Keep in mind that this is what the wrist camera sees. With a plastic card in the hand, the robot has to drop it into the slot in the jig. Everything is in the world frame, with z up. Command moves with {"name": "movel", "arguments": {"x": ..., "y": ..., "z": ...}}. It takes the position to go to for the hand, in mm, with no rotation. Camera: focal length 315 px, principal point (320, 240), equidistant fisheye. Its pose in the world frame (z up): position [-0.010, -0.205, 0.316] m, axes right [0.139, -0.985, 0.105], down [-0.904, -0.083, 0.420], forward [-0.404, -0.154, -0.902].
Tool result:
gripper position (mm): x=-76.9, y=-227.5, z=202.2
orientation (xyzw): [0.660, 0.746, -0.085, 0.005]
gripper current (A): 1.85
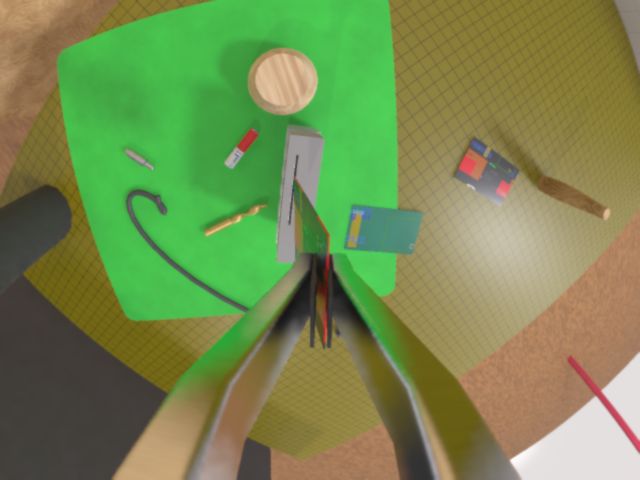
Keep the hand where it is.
{"name": "movel", "arguments": {"x": -76.9, "y": -227.5, "z": 202.2}}
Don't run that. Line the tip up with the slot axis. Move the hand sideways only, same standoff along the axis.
{"name": "movel", "arguments": {"x": -71.2, "y": -226.7, "z": 202.2}}
